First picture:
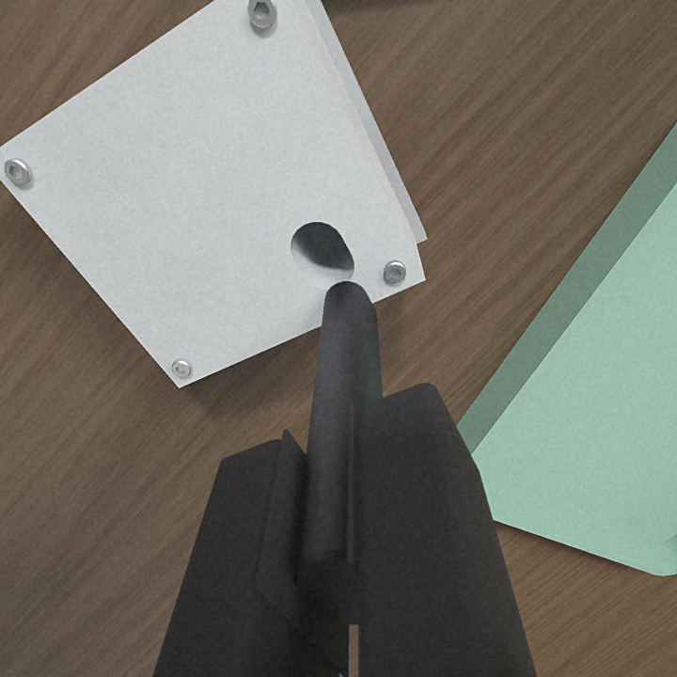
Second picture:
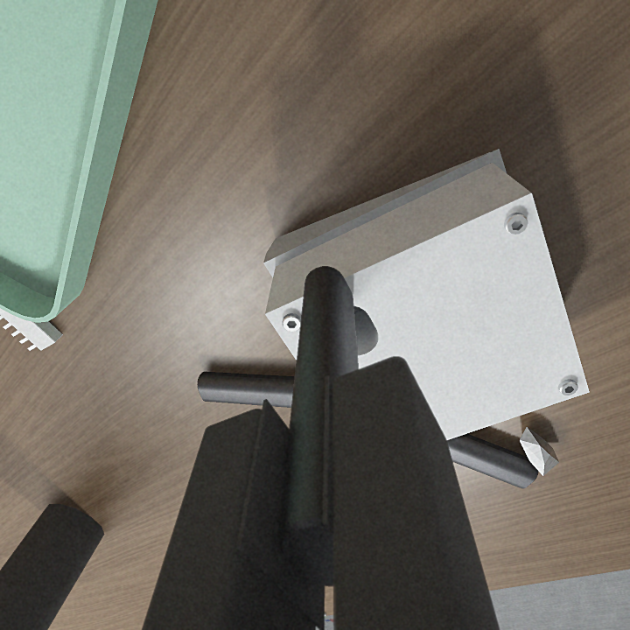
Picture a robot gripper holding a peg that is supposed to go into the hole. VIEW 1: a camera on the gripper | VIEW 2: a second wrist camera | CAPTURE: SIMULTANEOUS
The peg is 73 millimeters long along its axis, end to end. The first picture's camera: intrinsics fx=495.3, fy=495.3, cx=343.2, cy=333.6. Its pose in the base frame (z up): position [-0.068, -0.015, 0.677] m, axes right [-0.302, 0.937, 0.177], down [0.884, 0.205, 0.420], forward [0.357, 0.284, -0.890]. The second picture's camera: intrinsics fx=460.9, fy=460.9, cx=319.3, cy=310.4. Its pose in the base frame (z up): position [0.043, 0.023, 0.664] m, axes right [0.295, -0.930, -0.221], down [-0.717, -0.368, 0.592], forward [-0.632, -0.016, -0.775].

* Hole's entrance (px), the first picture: [322, 257]
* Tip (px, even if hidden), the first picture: [351, 307]
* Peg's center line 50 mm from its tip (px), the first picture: [348, 454]
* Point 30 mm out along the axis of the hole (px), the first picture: [311, 321]
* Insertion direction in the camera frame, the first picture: [0.03, -0.52, 0.85]
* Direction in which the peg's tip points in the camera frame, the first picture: [0.02, -0.52, 0.85]
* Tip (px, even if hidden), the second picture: [329, 290]
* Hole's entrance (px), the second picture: [352, 331]
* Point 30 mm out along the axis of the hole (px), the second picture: [359, 404]
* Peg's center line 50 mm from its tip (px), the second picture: [327, 428]
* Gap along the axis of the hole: 0.02 cm
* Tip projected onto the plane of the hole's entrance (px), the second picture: [329, 290]
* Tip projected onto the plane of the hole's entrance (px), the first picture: [351, 307]
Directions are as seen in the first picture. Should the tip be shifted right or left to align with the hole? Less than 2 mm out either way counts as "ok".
Left
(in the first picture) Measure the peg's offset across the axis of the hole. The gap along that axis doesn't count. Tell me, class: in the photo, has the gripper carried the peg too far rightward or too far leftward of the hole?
It has carried it too far rightward.
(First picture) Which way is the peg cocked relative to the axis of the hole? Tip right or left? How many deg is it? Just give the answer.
Left, 1°
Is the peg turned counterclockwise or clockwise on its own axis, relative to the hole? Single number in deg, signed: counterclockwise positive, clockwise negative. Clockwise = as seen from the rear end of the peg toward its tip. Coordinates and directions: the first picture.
0
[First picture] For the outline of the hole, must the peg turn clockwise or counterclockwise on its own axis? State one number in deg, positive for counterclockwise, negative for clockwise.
0
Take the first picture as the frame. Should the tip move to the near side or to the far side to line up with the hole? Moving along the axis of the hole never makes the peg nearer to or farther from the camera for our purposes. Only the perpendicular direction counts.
Near side
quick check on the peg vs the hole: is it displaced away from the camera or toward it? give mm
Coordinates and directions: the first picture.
away from the camera, 12.5 mm
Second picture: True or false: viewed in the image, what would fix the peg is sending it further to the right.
True
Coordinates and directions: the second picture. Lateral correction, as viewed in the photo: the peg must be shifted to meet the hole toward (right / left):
Right
